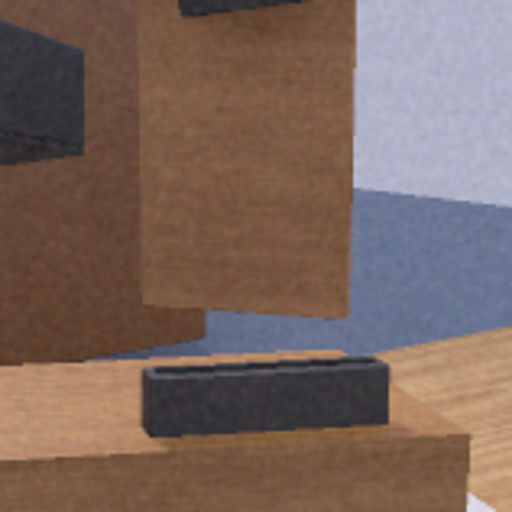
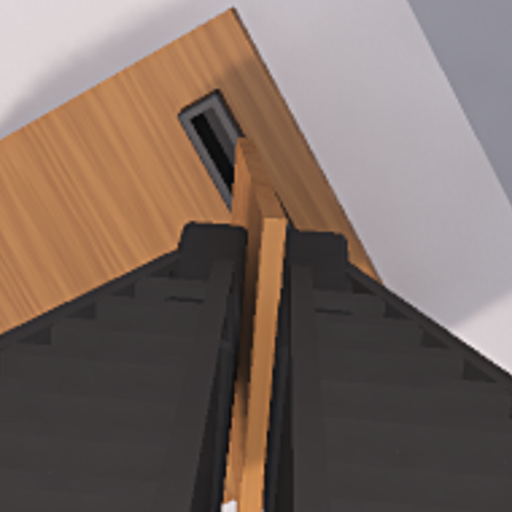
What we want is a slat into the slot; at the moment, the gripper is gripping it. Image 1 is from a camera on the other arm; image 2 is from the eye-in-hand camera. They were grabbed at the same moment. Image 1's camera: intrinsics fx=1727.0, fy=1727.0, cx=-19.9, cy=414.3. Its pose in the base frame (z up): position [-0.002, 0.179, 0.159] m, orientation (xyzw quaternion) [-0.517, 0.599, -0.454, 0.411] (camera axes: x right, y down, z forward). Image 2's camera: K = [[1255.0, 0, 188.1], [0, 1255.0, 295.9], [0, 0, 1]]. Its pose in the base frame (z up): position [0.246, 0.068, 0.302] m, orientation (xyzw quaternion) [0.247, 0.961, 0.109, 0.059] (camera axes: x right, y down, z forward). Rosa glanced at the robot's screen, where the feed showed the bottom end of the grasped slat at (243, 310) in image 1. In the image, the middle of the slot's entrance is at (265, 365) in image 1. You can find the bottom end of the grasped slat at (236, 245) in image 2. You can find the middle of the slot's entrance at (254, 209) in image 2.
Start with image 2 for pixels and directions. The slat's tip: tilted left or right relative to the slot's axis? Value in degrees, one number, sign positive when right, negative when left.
-3
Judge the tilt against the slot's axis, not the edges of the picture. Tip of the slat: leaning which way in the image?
Left
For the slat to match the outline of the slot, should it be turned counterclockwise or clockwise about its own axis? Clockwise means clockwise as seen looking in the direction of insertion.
counterclockwise
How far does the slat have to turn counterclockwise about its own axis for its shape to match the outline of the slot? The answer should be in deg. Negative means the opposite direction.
+33
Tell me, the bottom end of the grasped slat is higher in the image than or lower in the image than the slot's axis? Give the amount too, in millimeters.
lower, 4 mm
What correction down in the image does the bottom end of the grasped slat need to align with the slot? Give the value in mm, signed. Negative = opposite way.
-4
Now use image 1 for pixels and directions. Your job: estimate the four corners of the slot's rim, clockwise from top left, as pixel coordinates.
(152, 368), (368, 357), (378, 363), (158, 374)
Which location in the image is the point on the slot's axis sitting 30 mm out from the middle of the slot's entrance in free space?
(268, 182)
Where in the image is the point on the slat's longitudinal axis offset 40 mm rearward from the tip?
(244, 64)
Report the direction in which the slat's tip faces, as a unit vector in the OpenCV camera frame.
[0.04, 0.95, 0.30]
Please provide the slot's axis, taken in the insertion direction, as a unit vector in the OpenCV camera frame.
[0.02, 0.97, 0.25]
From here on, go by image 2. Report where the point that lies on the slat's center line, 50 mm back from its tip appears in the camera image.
(251, 325)
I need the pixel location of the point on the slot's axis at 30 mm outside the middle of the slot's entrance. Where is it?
(252, 245)
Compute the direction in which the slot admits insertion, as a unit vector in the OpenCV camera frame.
[0.06, -0.24, 0.97]
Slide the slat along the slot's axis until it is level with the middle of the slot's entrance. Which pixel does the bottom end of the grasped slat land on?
(237, 235)
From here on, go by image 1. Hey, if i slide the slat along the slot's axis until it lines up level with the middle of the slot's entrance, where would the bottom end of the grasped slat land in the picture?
(242, 360)
